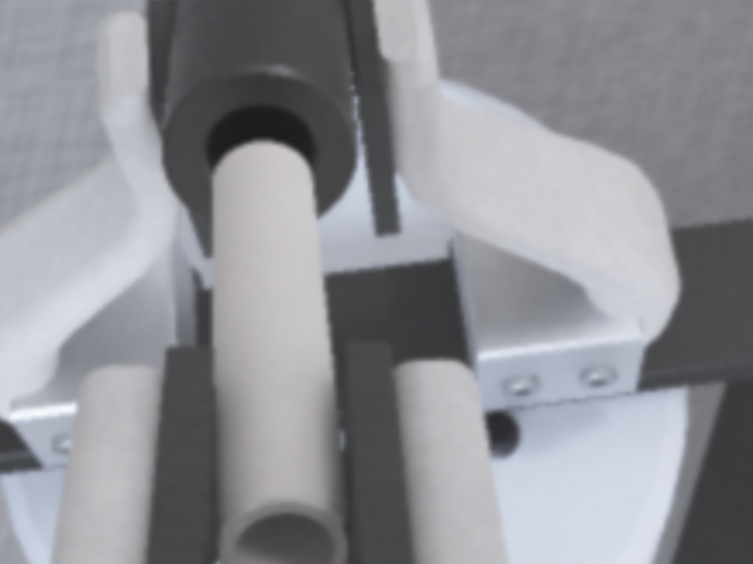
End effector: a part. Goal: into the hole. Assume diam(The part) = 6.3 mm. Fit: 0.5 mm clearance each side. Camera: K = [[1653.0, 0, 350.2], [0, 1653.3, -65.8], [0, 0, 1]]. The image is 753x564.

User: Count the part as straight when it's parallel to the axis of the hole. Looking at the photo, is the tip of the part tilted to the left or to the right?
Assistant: To the left.

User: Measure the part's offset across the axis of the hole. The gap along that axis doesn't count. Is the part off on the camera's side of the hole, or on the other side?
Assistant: the camera's side

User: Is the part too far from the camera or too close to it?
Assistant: Too close to the camera, by 2 mm.
